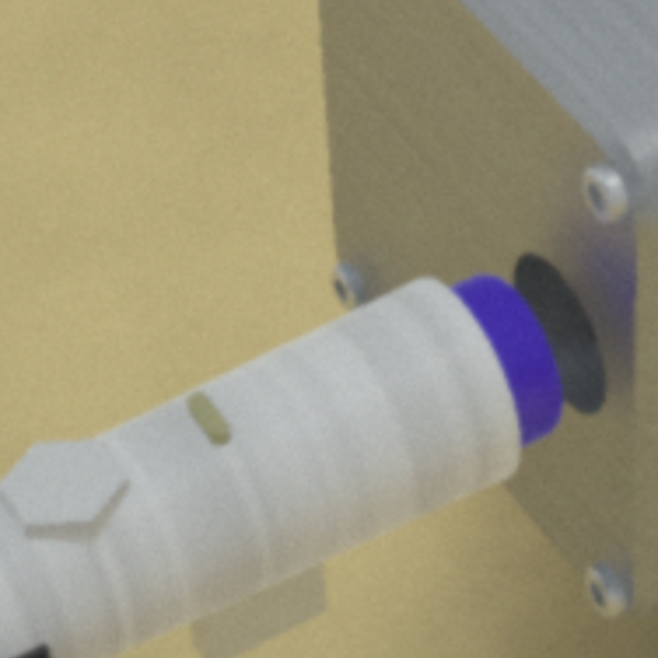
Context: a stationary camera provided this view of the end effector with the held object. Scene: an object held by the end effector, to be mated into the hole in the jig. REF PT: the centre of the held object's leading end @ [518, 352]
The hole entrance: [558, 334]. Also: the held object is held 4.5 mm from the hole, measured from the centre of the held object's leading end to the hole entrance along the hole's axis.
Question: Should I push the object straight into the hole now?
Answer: Yes. It's lined up and straight, so slide it straight in.

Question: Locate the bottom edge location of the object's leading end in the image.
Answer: [552, 427]

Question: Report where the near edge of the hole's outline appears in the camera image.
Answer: [589, 319]

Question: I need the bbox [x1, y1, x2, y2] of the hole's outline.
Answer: [513, 252, 606, 415]

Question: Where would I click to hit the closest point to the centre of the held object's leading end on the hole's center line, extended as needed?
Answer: [519, 352]

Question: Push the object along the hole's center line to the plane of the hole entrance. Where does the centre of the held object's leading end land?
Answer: [558, 333]

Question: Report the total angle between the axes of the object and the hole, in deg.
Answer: 0
